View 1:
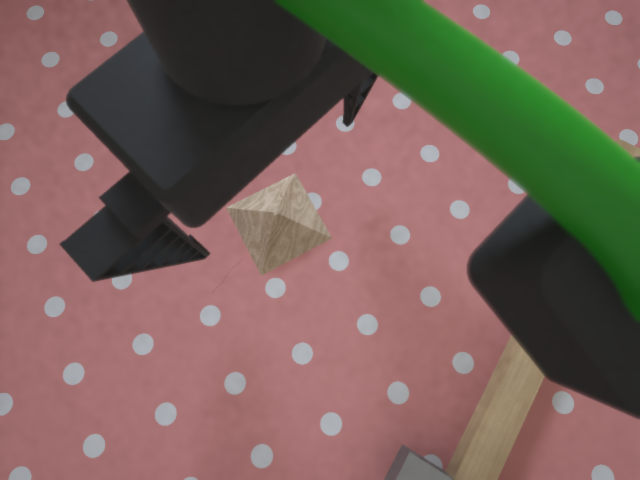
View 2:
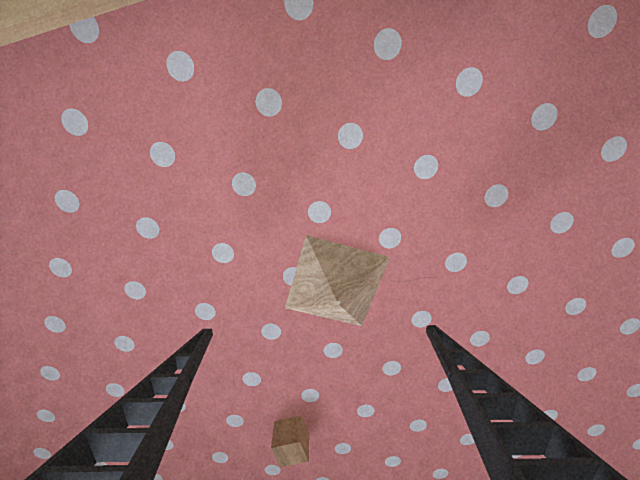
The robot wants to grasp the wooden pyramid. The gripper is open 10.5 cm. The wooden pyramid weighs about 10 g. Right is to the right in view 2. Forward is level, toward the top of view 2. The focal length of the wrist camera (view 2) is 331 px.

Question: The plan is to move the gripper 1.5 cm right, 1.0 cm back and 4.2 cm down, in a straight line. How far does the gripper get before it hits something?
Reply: About 4.0 cm

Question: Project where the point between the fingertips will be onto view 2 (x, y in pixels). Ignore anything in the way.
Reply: (343, 300)

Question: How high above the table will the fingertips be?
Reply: -0.6 cm

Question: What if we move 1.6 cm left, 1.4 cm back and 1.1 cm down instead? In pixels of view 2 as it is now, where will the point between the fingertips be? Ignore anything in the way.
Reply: (289, 337)
